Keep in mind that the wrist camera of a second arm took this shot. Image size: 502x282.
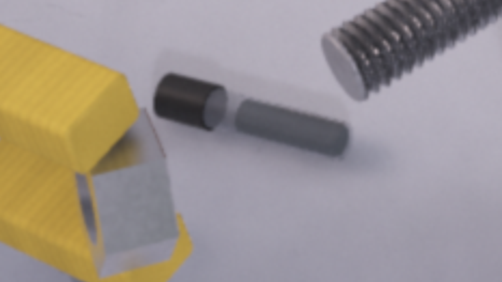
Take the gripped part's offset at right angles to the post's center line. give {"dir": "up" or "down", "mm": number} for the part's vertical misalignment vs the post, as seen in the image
{"dir": "down", "mm": 1.0}

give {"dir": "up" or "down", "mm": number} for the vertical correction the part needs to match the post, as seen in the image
{"dir": "up", "mm": 1.0}

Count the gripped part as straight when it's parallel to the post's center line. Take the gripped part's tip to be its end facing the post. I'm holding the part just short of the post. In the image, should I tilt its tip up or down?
Up

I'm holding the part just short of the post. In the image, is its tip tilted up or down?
Down
